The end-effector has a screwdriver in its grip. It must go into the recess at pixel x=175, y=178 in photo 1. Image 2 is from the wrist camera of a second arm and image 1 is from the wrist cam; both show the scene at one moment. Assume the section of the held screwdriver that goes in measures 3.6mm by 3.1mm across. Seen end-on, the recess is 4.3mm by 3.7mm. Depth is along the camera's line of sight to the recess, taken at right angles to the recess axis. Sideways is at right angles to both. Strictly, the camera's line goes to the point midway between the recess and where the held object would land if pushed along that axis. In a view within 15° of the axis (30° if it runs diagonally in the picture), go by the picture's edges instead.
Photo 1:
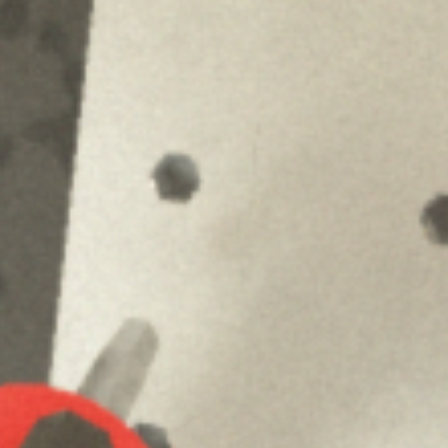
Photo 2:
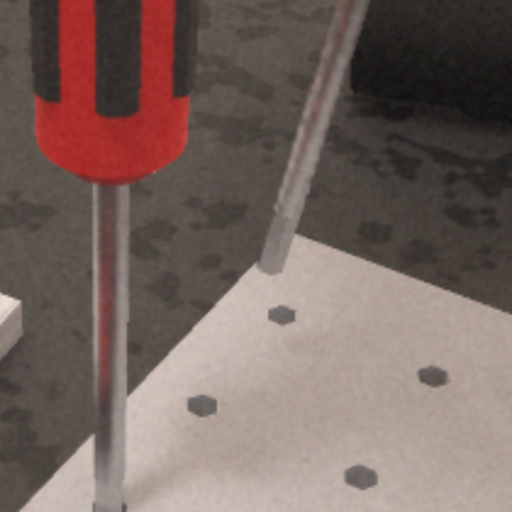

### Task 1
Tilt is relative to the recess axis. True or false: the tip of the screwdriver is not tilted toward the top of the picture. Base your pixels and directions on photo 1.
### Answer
False

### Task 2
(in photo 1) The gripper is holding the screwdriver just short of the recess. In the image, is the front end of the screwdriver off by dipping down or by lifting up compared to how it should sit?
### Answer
up

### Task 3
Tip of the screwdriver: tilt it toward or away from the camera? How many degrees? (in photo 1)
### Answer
Toward, 9°

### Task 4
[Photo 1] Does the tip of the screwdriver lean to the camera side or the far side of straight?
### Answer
It leans to the far side, by 9°.

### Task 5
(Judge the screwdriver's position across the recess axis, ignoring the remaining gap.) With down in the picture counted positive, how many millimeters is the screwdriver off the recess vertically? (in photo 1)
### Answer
10.0 mm

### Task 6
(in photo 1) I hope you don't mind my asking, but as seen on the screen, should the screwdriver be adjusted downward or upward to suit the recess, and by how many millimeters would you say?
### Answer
Upward, 10.0 mm

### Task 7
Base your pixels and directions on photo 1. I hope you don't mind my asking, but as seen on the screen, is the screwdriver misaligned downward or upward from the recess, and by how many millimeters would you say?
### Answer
Downward, 10.0 mm
